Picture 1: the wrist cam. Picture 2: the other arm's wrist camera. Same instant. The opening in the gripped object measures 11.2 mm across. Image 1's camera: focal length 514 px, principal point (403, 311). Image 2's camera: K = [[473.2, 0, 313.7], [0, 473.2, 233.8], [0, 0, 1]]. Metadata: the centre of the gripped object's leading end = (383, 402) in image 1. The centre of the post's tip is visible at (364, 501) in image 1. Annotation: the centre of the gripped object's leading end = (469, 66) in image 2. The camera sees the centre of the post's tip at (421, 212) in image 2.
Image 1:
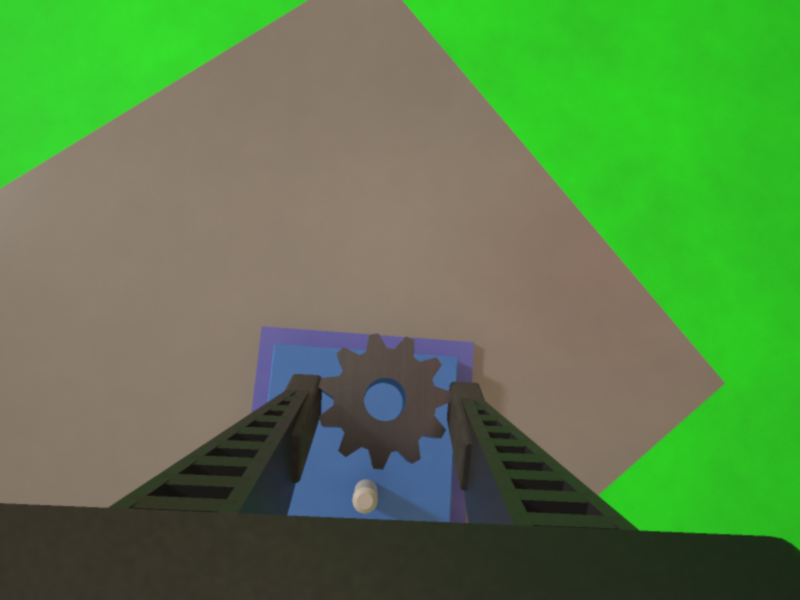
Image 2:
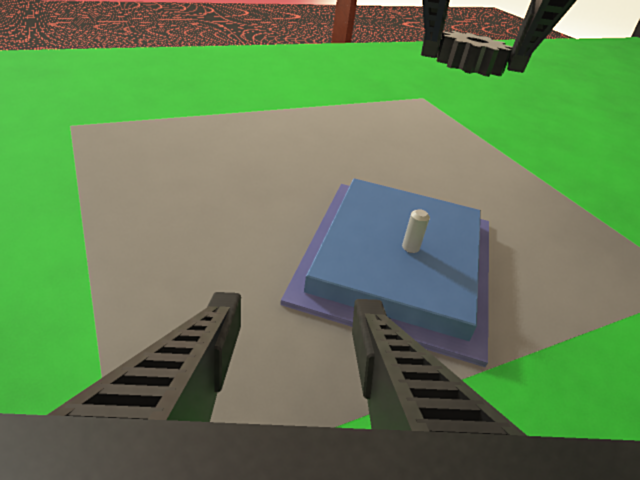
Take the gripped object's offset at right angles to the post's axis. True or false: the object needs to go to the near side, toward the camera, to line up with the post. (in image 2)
True

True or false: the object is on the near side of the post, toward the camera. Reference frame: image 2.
False

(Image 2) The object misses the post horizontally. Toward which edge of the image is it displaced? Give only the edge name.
right

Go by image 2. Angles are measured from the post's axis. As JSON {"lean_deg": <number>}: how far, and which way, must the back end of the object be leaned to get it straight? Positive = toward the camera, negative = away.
{"lean_deg": 4.3}

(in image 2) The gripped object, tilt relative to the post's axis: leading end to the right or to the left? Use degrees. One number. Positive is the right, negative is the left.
-1.2
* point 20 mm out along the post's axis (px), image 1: (363, 511)
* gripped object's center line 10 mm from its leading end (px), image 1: (384, 399)
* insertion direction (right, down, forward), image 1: [-0.06, 0.18, 0.98]
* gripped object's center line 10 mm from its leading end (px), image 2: (475, 45)
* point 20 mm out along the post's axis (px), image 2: (430, 181)
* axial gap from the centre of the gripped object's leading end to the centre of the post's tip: 68.4 mm
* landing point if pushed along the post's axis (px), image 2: (434, 180)
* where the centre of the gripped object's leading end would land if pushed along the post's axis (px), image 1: (380, 402)
